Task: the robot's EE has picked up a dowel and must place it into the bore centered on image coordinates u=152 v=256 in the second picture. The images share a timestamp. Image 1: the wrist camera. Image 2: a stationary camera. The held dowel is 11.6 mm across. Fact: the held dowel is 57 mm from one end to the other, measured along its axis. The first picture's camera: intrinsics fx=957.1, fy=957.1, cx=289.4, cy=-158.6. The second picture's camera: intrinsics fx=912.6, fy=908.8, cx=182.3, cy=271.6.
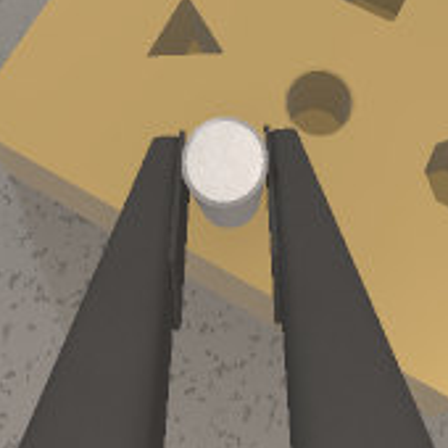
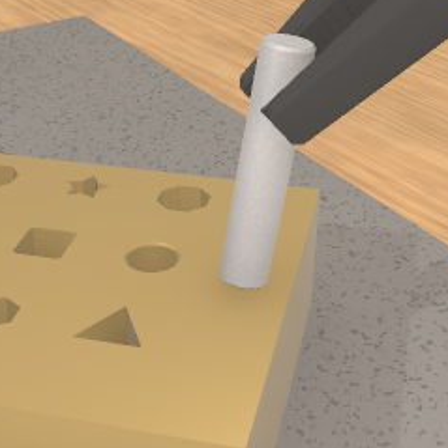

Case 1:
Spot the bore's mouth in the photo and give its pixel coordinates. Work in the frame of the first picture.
(319, 101)
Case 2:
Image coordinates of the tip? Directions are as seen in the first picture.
(229, 195)
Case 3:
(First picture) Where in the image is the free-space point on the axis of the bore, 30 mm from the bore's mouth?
(326, 45)
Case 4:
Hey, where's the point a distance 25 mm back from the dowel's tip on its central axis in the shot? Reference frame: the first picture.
(227, 183)
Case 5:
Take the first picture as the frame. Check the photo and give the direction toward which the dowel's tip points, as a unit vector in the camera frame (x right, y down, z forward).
[-0.05, 0.42, 0.91]
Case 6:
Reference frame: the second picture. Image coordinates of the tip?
(243, 278)
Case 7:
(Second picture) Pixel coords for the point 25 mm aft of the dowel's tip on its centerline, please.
(261, 183)
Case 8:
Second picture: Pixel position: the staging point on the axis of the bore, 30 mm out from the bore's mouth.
(148, 148)
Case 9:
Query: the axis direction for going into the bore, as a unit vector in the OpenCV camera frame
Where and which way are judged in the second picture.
[0.01, 0.83, 0.55]
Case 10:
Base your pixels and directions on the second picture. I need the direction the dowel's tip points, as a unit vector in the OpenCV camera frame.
[-0.13, 0.86, 0.49]
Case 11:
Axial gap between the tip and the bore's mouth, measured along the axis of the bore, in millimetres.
1.9 mm
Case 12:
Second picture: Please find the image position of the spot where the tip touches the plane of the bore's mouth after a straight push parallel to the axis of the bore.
(242, 284)
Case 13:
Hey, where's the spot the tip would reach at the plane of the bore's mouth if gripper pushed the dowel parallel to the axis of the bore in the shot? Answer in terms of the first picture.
(230, 197)
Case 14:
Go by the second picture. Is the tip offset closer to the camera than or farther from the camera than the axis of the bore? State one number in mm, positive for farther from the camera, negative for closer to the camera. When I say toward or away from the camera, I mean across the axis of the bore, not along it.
-12.6
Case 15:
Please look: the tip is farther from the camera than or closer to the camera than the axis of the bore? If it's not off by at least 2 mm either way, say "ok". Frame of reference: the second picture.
closer
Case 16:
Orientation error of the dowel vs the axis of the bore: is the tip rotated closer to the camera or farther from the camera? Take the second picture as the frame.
closer
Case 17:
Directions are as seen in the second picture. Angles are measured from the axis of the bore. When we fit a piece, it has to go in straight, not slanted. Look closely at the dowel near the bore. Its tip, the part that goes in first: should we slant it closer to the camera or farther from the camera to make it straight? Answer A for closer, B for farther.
B
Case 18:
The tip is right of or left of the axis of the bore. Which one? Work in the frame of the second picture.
right
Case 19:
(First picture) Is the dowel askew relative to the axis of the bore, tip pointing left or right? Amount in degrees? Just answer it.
2 degrees left
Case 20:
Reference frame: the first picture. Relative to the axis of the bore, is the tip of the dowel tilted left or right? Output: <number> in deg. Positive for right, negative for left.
-2
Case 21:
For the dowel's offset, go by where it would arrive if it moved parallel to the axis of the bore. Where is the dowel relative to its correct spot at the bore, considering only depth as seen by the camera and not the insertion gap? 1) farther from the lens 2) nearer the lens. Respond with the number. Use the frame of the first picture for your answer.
2
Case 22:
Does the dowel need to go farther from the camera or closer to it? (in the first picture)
Farther from the camera, by 18.7 mm.
